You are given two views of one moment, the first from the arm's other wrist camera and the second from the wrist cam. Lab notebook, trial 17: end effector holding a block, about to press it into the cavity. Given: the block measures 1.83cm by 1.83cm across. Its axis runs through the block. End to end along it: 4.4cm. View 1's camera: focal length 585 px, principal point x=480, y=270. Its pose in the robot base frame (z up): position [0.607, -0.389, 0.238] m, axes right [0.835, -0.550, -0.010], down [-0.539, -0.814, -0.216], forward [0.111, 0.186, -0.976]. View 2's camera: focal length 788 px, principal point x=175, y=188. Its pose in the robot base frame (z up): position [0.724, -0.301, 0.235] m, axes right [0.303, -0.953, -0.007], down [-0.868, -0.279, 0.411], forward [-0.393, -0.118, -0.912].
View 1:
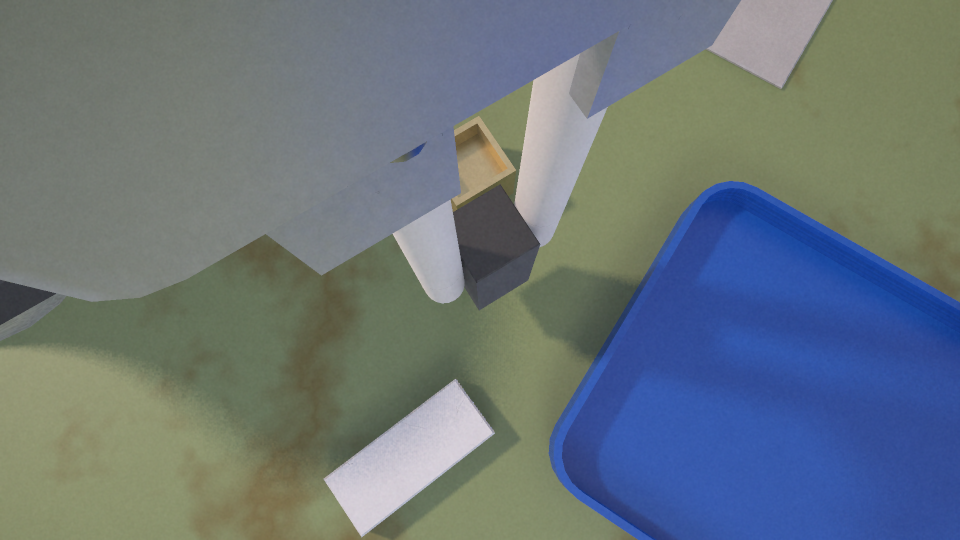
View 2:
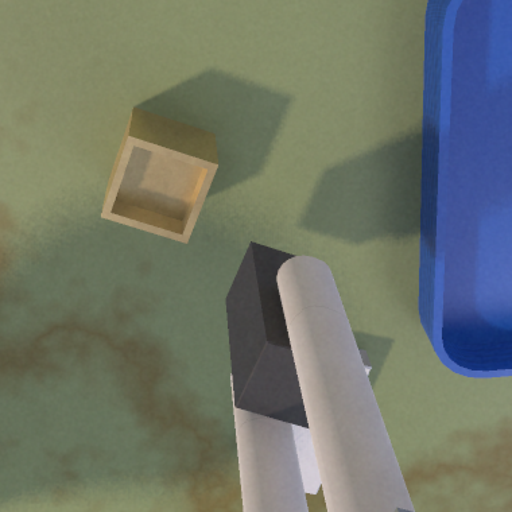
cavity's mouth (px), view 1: x=467, y=160
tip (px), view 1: x=488, y=271
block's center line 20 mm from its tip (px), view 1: x=488, y=256
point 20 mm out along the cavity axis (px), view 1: x=465, y=133
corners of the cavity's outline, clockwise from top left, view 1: x=428, y=151, x=477, y=123, x=507, y=168, x=458, y=197
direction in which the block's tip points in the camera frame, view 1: [0.01, 0.22, 0.98]
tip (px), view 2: x=270, y=280
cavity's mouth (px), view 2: x=158, y=191
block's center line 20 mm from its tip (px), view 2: x=278, y=323
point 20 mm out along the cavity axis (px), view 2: x=156, y=228
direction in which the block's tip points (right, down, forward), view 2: [0.01, -0.41, 0.91]
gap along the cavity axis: 0.2 mm
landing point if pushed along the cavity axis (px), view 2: x=270, y=279
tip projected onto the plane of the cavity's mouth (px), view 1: x=488, y=271

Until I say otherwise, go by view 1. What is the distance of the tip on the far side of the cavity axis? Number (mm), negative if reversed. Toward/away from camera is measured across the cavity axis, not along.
-38.3
